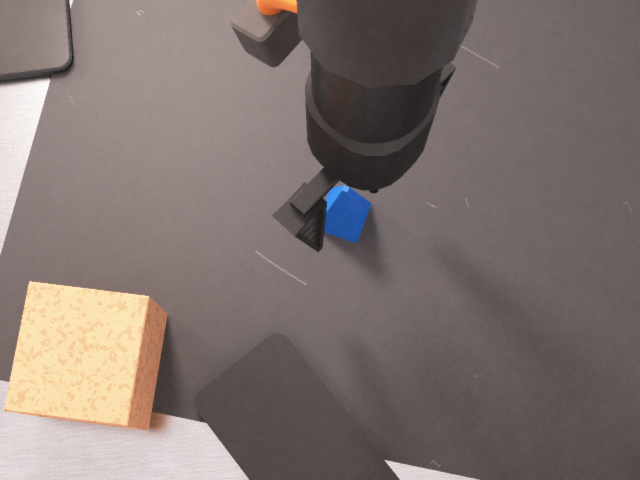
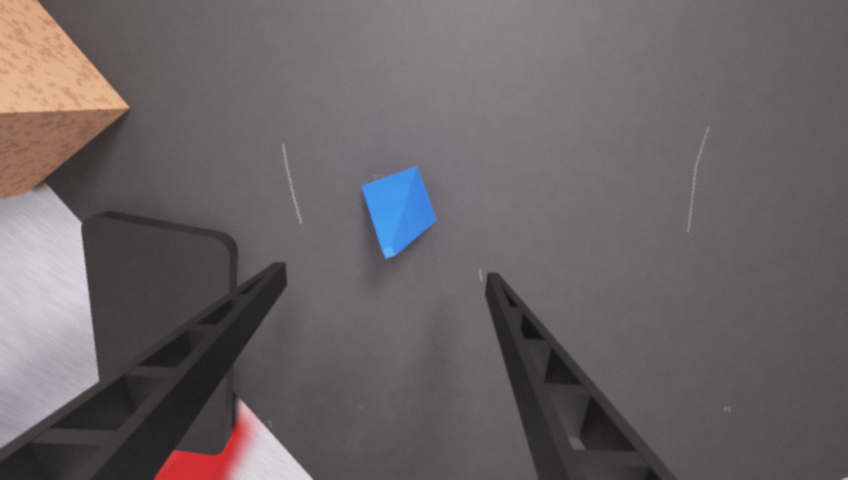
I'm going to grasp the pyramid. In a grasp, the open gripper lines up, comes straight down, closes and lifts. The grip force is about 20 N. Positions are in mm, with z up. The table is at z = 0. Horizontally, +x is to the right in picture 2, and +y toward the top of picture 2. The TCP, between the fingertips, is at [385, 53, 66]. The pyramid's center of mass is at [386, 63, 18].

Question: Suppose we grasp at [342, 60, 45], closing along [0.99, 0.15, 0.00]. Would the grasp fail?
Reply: Yes.
